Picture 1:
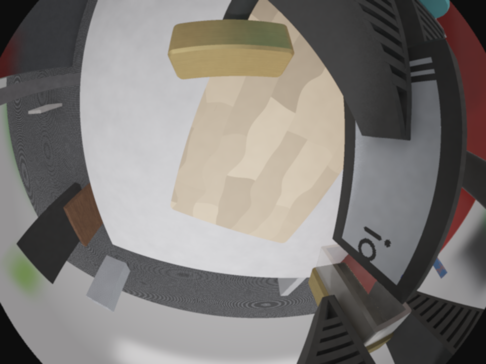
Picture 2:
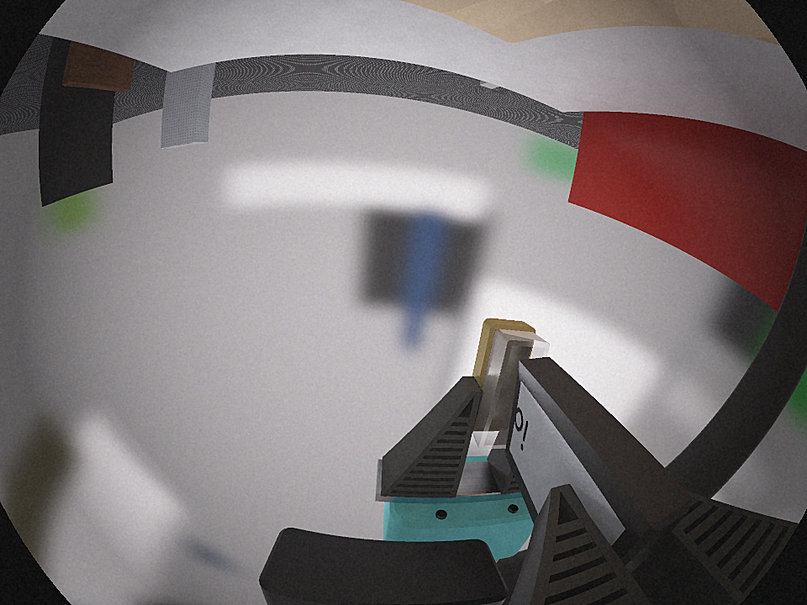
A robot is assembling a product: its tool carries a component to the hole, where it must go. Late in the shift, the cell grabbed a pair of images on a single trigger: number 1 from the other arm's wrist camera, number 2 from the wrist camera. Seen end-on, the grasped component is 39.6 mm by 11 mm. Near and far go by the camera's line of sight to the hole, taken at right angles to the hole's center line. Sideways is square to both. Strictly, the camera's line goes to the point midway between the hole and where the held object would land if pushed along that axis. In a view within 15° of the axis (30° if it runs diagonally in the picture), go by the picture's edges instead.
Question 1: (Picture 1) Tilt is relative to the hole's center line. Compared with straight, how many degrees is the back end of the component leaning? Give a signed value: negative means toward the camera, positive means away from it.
-2°
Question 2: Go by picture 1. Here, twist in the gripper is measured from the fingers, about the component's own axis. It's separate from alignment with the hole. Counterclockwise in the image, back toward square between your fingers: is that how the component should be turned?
No
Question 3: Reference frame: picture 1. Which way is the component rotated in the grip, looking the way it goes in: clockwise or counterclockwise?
counterclockwise
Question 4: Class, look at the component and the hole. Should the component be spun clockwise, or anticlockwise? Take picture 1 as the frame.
clockwise
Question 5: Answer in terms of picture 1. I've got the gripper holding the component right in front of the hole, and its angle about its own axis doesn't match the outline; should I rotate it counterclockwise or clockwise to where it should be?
Rotate it 9° clockwise.
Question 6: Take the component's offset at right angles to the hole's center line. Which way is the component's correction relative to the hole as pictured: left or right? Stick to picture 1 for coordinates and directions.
Left
